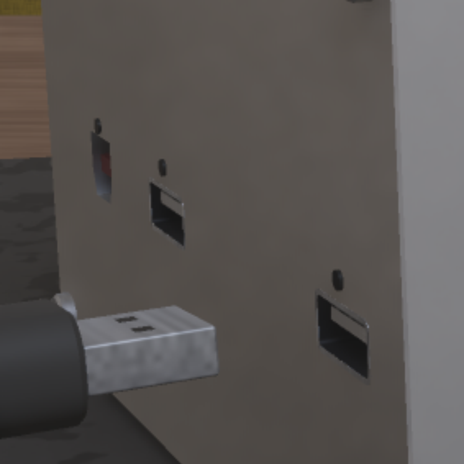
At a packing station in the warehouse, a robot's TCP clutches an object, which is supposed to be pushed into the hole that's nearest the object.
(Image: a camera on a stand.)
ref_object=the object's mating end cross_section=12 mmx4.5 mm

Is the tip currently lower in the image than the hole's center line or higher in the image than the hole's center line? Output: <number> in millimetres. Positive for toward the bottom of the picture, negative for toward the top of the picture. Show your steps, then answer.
Tip at (198, 339), hole at (342, 335)
Gap along the axis ≈ 13.9 mm
Pushed straight in, it lands at (341, 316)
Its miss has a component of 19.2 px toward the top of the picture
Scale that way ≈ 10.83 px/mm
Offset = 19.2 / 10.83 = 1.8 mm
So: -1.8

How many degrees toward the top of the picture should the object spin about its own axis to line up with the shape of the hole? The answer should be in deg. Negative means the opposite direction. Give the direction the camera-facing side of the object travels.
-5

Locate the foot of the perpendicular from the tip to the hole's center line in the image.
(198, 359)

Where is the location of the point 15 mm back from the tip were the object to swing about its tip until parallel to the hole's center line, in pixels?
(32, 365)
